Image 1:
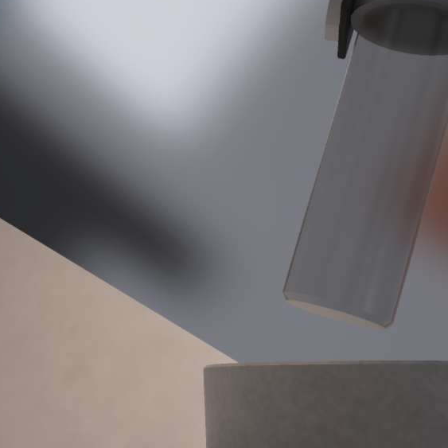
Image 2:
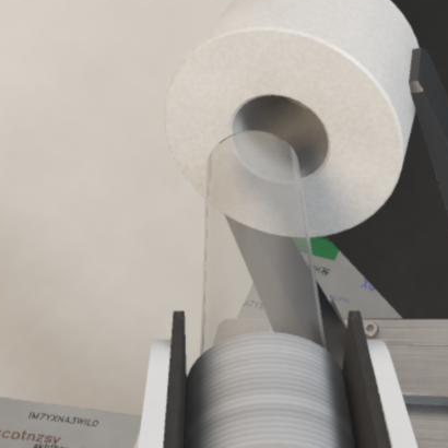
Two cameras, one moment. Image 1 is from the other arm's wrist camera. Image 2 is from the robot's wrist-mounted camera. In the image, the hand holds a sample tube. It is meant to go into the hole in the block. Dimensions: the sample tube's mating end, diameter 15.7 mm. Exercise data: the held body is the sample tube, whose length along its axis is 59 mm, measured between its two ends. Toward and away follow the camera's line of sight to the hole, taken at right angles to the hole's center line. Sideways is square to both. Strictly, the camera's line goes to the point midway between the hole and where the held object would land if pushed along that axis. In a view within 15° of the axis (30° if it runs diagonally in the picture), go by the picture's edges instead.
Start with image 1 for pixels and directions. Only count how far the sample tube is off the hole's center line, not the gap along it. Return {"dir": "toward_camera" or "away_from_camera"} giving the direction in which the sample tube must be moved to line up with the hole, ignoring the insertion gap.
{"dir": "away_from_camera"}
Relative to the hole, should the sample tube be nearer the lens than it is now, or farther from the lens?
Farther
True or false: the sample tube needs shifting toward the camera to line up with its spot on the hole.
False
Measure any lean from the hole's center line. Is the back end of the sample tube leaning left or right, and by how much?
Right, 18.7°
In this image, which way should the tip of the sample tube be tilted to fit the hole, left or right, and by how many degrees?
Right, 18.7 degrees
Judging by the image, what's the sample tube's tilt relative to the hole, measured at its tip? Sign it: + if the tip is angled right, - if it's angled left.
-18.7°
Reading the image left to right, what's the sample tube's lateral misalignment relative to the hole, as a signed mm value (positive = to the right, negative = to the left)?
-2.5 mm
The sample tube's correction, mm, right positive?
2.5 mm
